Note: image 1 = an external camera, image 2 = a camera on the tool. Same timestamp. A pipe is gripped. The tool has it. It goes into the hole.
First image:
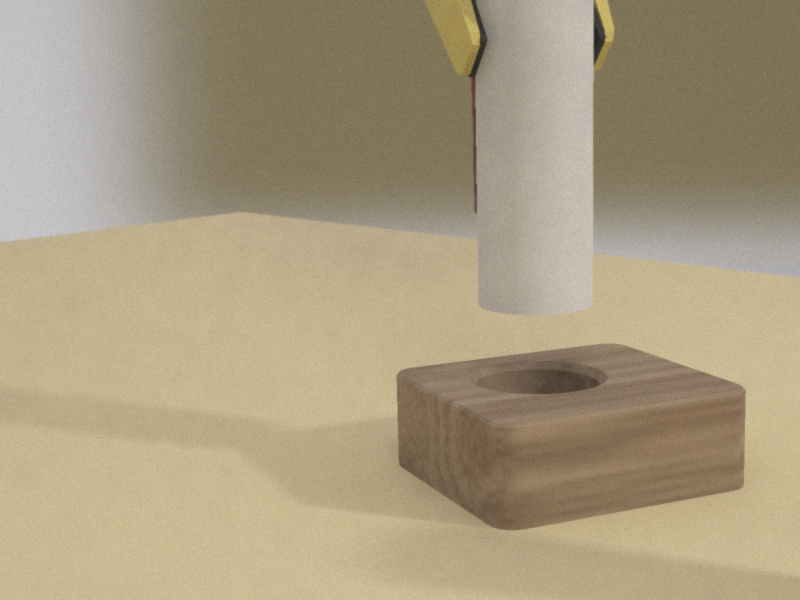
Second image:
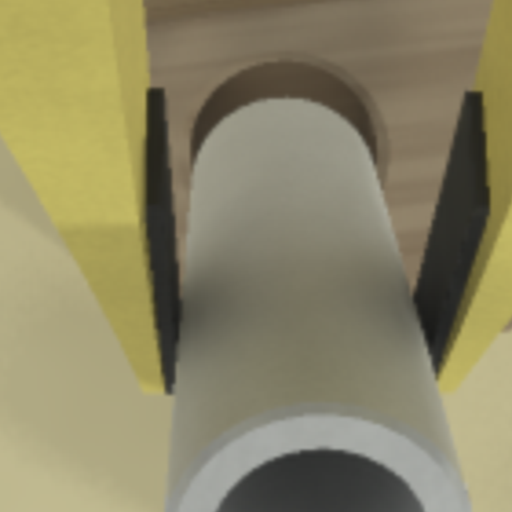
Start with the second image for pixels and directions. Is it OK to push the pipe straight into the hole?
Yes. It's lined up and straight, so slide it straight in.
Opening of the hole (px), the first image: (537, 376)
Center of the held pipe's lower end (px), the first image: (535, 303)
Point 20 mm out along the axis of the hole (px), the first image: (536, 282)
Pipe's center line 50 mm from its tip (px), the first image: (533, 57)
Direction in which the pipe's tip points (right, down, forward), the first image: [0.02, 0.98, 0.18]
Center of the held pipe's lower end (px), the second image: (283, 187)
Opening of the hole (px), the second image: (283, 155)
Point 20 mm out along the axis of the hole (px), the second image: (288, 196)
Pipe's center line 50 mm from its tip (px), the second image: (298, 327)
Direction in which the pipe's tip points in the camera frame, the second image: [0.00, -0.45, 0.89]
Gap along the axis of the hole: 15.5 mm
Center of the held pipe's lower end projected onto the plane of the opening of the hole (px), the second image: (280, 155)
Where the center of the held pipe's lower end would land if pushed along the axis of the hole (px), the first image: (535, 376)

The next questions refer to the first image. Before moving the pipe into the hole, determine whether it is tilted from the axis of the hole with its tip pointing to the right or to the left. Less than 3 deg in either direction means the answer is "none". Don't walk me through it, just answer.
none
